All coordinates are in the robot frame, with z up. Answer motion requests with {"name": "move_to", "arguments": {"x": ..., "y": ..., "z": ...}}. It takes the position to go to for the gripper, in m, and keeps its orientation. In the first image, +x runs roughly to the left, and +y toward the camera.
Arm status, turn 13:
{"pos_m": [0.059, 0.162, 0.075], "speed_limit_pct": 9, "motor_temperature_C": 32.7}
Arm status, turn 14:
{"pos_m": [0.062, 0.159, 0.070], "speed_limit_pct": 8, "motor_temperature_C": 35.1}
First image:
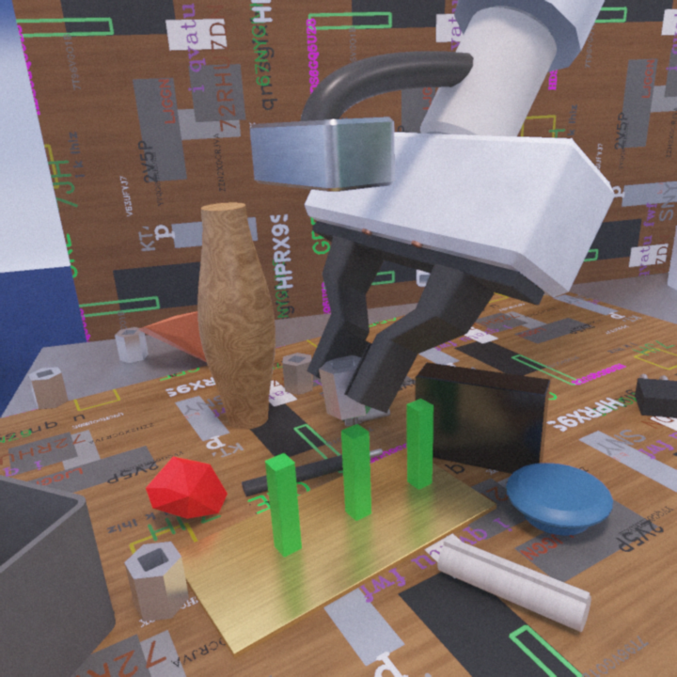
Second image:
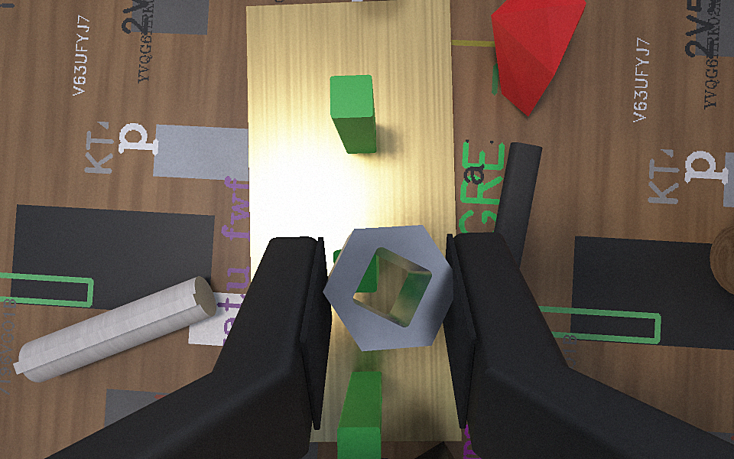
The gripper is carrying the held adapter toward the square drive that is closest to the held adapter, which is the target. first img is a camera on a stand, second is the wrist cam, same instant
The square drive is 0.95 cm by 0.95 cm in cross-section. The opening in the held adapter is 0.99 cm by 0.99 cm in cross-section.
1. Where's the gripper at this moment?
[0.062, 0.159, 0.070]
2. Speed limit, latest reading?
8%
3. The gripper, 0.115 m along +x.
{"name": "move_to", "arguments": {"x": 0.177, "y": 0.159, "z": 0.070}}
